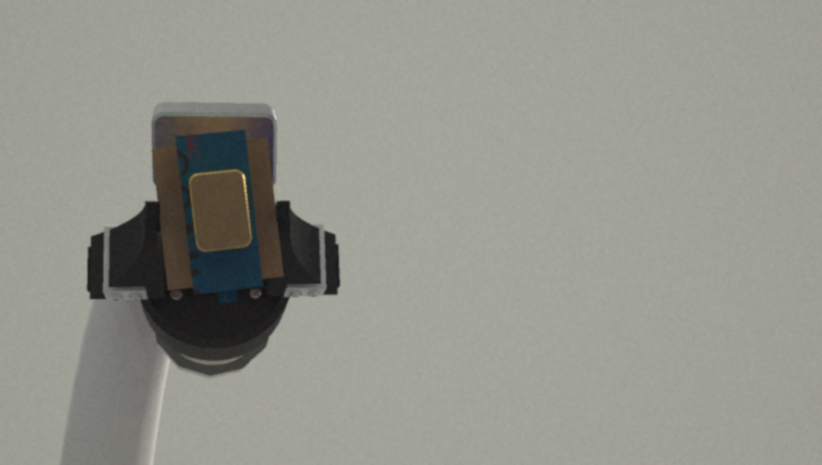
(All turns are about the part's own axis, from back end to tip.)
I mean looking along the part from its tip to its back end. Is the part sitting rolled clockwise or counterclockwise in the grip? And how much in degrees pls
6° counterclockwise
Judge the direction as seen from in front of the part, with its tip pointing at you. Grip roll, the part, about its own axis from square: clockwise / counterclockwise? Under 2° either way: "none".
Counterclockwise
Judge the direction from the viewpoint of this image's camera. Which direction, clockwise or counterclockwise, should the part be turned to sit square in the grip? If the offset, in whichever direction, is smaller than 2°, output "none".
Clockwise
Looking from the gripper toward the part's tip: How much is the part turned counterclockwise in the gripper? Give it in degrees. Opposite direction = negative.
-6
